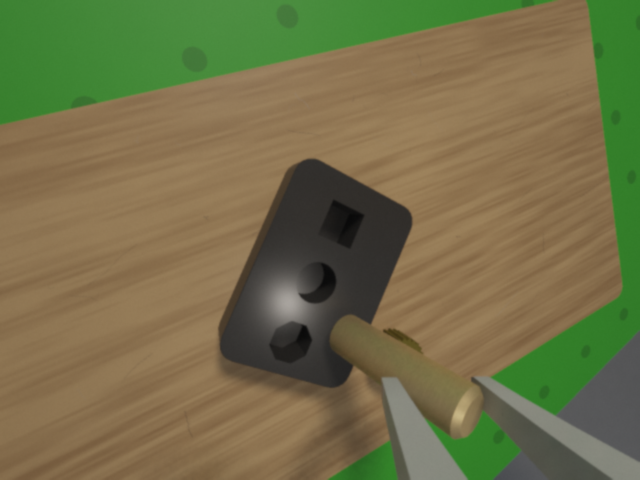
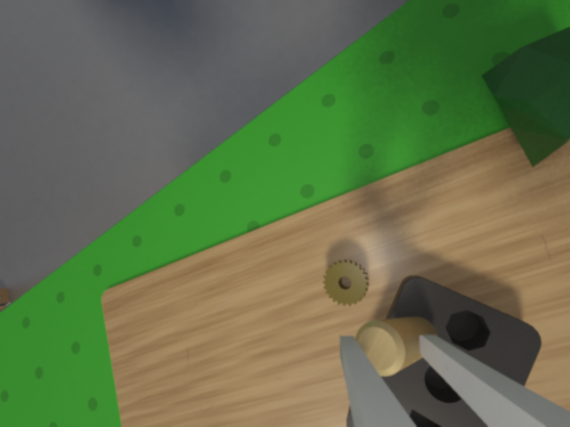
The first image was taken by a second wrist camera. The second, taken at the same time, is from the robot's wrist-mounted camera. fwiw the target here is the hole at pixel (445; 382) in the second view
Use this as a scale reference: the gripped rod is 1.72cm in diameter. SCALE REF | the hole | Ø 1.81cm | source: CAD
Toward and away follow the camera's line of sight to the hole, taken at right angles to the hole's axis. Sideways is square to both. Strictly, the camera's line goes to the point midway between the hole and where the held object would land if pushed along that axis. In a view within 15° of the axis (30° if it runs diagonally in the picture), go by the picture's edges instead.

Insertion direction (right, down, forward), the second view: [0.31, 0.14, 0.94]
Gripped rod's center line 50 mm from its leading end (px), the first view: [447, 399]
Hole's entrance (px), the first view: [316, 283]
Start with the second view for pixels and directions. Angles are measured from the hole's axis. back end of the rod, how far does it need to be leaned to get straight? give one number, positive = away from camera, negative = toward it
+15°
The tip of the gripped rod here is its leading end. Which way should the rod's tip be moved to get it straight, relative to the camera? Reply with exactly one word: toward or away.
toward
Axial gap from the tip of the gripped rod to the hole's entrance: 3.5 mm
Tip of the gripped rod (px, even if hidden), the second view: [419, 335]
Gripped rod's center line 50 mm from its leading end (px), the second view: [384, 345]
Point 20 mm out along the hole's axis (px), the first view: [334, 295]
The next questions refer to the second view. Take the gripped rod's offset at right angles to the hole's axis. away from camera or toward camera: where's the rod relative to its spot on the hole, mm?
toward camera, 23.9 mm
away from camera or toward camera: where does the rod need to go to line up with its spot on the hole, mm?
away from camera, 23.9 mm
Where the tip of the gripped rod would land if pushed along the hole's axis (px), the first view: [339, 328]
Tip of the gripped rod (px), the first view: [342, 331]
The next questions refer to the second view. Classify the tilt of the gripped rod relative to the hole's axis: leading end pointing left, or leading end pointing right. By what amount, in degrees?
Right, 14°
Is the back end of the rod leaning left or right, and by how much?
Left, 14°
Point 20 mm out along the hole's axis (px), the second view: [455, 402]
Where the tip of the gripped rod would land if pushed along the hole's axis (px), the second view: [418, 333]
